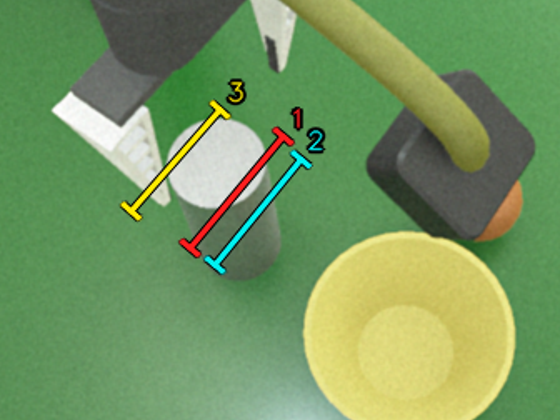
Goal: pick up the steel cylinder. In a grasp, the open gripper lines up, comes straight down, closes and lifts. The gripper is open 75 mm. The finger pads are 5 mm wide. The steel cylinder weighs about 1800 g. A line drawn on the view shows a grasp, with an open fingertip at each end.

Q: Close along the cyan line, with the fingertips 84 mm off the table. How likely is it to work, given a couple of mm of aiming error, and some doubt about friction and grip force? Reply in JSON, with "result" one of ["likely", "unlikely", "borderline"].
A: {"result": "unlikely"}
